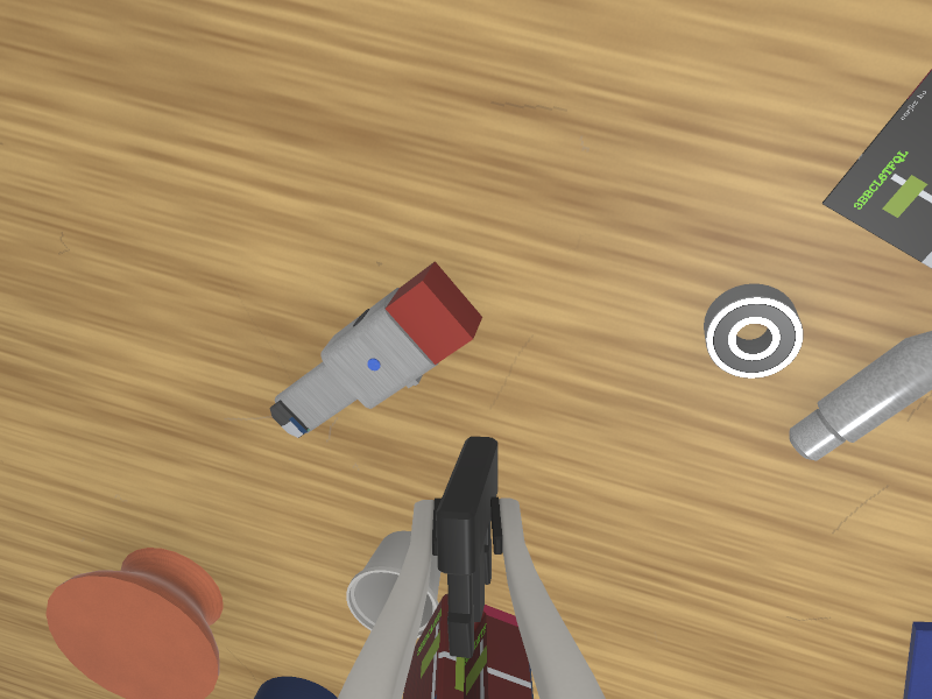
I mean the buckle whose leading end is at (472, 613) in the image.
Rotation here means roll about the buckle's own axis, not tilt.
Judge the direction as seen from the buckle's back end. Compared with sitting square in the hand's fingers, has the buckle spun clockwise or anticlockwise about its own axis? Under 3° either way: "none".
Clockwise
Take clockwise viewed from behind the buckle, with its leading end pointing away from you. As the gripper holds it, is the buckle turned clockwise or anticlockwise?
Clockwise
